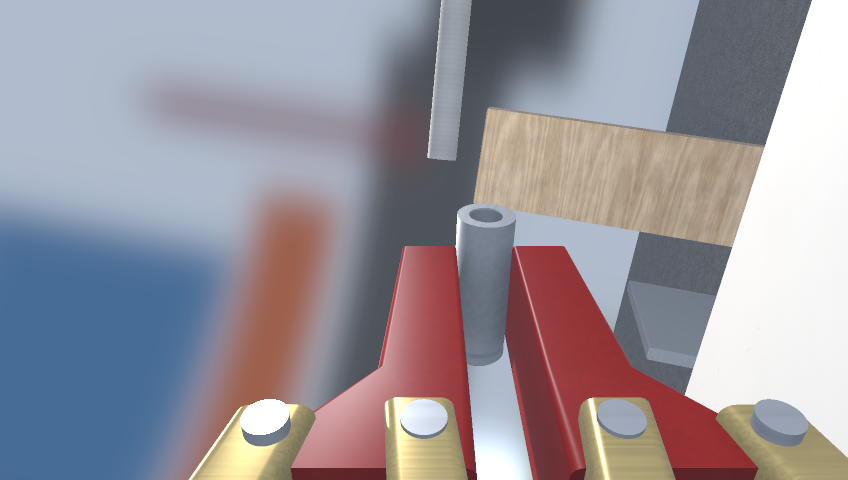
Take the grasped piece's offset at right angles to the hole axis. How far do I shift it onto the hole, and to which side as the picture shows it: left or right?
7 mm to the right
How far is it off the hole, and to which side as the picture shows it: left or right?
7 mm to the left
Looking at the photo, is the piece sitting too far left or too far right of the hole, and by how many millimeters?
Too far left, 7 mm
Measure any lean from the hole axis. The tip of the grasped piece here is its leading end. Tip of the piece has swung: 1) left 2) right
1
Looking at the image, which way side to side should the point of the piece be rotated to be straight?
Right
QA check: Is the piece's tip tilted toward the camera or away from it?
The tip is tilted 16° toward the camera.
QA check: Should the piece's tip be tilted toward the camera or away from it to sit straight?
The tip should be tilted 16° away from the camera.
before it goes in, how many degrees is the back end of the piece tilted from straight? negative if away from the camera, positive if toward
-16°
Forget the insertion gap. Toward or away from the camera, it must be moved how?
Toward the camera
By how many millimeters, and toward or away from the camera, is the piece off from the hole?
2 mm away from the camera.
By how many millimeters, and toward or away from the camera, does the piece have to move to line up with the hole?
2 mm toward the camera.
